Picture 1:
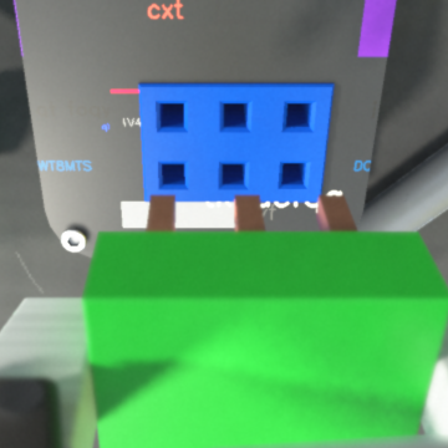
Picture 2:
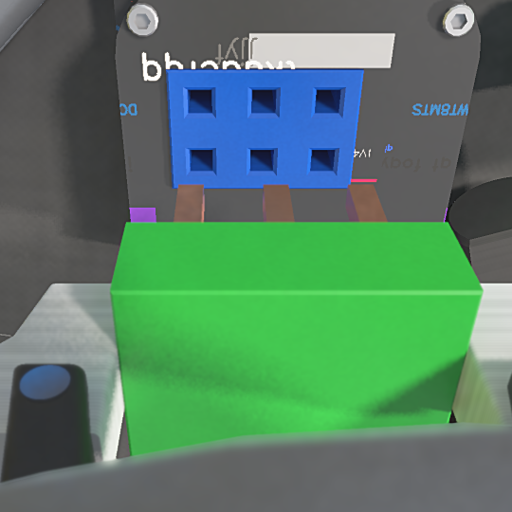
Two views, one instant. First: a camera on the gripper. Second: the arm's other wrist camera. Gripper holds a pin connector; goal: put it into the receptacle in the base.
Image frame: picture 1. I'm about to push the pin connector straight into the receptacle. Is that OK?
Yes. It's lined up and straight, so slide it straight in.
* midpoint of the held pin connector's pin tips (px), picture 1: [244, 242]
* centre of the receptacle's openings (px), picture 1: [234, 147]
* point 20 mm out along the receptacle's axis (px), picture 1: [239, 192]
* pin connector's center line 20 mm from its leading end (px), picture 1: [253, 323]
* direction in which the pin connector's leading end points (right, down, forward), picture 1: [0.00, -0.58, 0.82]
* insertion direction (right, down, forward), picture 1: [0.00, -0.57, 0.82]
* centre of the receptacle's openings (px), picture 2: [262, 133]
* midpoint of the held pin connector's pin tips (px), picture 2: [273, 231]
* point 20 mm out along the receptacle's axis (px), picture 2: [267, 180]
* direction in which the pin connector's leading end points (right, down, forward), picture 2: [0.00, -0.58, 0.82]
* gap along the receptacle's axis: 37 mm
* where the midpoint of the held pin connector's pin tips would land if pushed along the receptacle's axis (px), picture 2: [263, 133]
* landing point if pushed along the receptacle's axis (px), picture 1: [234, 147]
